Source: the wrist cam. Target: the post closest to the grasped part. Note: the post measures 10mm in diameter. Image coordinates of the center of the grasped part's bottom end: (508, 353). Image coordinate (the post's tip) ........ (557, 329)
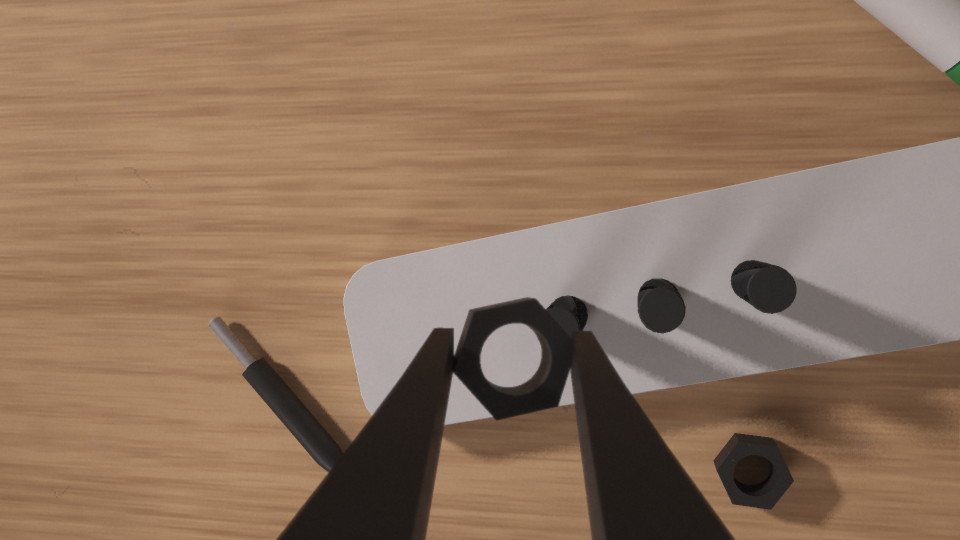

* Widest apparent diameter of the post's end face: 45 px
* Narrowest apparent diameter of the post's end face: 44 px
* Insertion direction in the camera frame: [0.19, -0.05, 0.98]
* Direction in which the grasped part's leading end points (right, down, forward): [-0.10, 0.02, 0.99]
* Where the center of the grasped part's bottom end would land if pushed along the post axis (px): (543, 318)

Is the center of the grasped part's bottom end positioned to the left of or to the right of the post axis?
Left

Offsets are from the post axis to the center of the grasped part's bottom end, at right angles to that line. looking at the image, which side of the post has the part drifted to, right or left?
left

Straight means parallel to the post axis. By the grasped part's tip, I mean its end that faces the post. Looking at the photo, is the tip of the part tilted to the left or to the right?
To the left.

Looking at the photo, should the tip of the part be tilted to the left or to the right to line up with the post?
To the right.

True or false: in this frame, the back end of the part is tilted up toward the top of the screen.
True

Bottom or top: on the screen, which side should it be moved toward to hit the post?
bottom

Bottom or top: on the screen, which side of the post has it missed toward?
top
